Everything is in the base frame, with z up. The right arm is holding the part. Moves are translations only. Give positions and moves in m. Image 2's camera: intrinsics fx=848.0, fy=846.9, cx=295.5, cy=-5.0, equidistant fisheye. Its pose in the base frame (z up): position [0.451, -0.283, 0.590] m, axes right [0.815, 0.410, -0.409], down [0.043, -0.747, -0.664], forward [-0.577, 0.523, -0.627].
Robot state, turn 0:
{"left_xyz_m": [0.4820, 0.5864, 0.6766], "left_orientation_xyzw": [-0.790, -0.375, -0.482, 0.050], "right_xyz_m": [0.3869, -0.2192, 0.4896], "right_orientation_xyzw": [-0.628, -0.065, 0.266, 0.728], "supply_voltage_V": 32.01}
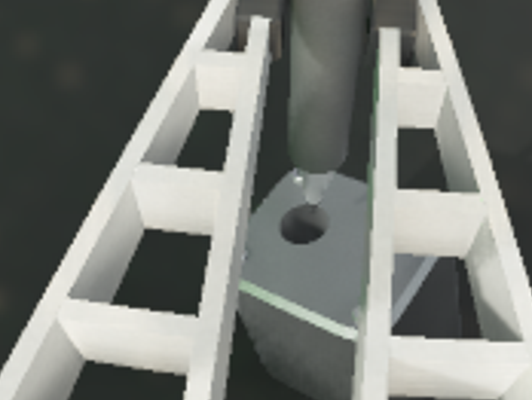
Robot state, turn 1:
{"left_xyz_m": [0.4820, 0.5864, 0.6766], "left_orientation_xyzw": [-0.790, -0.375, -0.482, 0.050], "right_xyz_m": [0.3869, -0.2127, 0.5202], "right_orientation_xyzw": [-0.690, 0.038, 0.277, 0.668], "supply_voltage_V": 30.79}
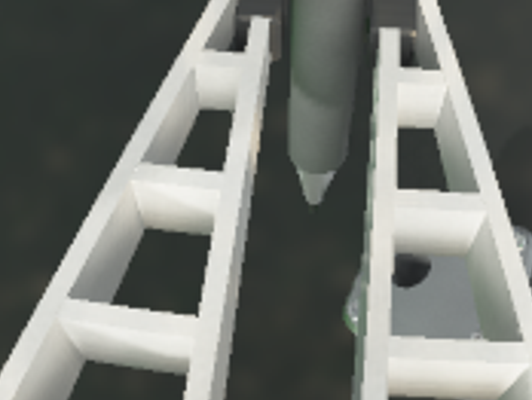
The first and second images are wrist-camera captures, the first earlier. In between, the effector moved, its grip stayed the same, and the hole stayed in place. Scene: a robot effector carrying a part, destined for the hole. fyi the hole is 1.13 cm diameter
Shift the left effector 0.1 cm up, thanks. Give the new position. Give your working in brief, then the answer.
Now at [0.4820, 0.5864, 0.6766]
Move by [0.0000, 0.0000, 0.0010]
x: 0.4820 + 0.0000 = 0.4820
y: 0.5864 + 0.0000 = 0.5864
z: 0.6766 + 0.0010 = 0.6776
Answer: [0.4820, 0.5864, 0.6776]

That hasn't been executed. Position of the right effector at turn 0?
[0.3869, -0.2192, 0.4896]
